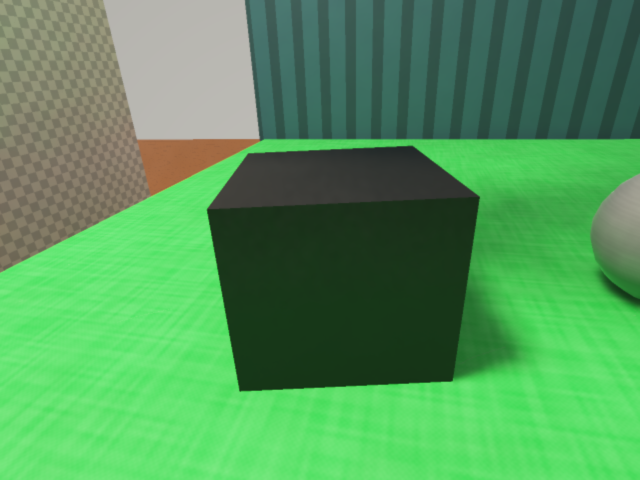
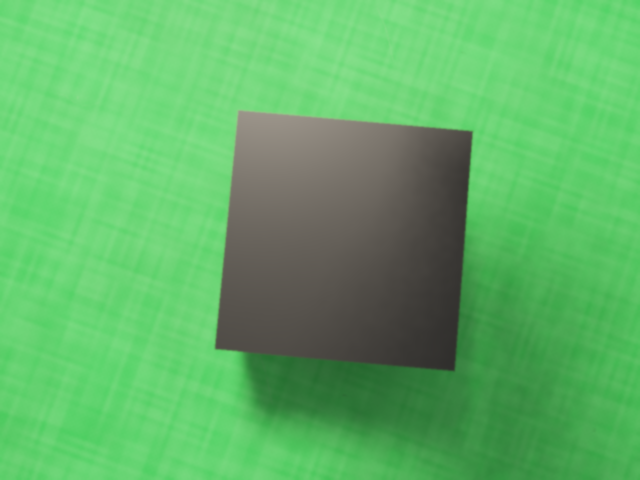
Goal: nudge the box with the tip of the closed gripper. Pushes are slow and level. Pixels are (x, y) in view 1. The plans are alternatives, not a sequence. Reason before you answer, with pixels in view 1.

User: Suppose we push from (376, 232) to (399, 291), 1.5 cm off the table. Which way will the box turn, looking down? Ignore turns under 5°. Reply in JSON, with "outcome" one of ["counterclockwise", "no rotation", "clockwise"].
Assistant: Center of mass: (337, 252)
Looking along the push, its line passes 3.0 cm left of the center of mass.
Pushing on the left turns it clockwise.
Answer: {"outcome": "clockwise"}

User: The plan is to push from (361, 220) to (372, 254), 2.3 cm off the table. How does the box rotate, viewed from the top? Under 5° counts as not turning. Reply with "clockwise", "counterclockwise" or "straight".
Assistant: Center of mass: (337, 252)
Looking along the push, its line passes 2.0 cm left of the center of mass.
Pushing on the left turns it clockwise.
Answer: clockwise

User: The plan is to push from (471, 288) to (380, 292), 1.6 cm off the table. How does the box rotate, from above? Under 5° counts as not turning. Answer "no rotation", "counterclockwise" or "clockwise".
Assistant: Center of mass: (337, 252)
The line of the push goes through the center of mass.
That leaves almost no lever to turn it.
Answer: no rotation

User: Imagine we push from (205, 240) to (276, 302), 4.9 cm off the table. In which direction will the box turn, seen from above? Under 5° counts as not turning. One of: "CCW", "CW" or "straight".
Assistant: Center of mass: (337, 252)
Looking along the push, its line passes 4.9 cm right of the center of mass.
Pushing on the right turns it counterclockwise.
Answer: CCW

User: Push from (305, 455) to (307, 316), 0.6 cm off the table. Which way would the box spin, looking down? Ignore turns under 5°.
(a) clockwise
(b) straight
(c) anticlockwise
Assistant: Center of mass: (337, 252)
Looking along the push, its line passes 1.5 cm left of the center of mass.
Pushing on the left turns it clockwise.
Answer: a

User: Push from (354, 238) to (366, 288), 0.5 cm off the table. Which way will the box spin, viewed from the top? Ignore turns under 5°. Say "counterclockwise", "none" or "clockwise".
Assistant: Center of mass: (337, 252)
Looking along the push, its line passes 1.7 cm left of the center of mass.
Pushing on the left turns it clockwise.
Answer: clockwise
